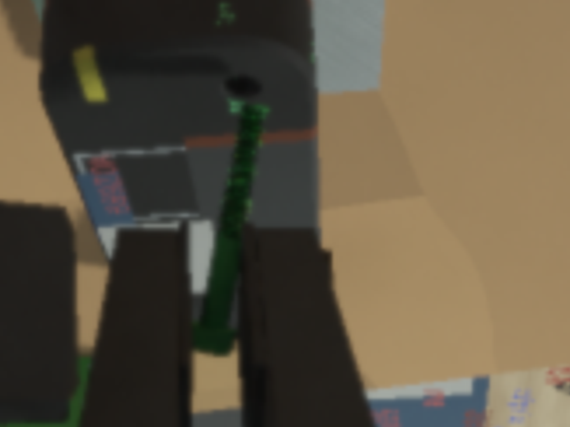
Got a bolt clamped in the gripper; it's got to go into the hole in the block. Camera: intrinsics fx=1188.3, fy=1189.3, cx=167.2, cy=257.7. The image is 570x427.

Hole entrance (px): (240, 87)
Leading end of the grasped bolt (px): (253, 105)
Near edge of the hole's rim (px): (240, 77)
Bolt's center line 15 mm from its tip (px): (225, 260)
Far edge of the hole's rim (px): (241, 97)
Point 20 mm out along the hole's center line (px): (246, 276)
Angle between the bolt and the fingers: 60 deg
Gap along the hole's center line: 3.2 mm
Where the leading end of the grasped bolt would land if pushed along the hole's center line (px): (252, 76)
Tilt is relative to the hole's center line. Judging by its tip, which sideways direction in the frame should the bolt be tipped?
Left
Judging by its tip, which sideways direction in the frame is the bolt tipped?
Right
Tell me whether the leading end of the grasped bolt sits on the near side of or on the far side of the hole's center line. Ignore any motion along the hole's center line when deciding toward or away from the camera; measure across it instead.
Near side
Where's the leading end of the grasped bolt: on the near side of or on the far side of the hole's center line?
Near side
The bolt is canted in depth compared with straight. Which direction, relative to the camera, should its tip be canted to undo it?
Away from the camera
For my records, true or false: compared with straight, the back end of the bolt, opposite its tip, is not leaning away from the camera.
False
